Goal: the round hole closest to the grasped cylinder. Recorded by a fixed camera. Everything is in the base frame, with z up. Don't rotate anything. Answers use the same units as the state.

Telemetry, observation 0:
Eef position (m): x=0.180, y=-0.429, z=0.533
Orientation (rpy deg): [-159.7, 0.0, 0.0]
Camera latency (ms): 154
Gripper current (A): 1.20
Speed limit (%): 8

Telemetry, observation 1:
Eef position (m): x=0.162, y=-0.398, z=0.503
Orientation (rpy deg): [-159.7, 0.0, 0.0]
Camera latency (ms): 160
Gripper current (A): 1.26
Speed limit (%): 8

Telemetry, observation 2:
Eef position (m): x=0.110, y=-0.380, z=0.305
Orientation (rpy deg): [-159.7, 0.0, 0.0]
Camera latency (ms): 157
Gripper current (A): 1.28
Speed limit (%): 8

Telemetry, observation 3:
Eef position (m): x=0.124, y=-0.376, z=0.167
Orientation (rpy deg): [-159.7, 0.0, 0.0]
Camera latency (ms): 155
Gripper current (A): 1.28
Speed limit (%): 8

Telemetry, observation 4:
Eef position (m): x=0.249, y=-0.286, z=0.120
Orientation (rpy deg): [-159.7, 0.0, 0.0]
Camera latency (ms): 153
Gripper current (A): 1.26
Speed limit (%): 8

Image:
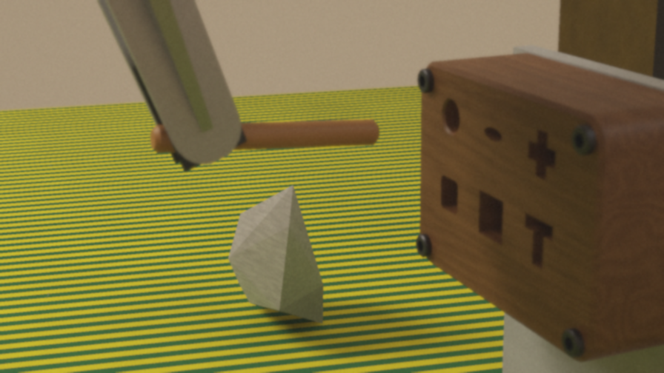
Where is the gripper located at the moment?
x=0.249, y=-0.286, z=0.120
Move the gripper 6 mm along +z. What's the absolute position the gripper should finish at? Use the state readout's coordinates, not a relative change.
x=0.249, y=-0.286, z=0.126
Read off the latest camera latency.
153 ms
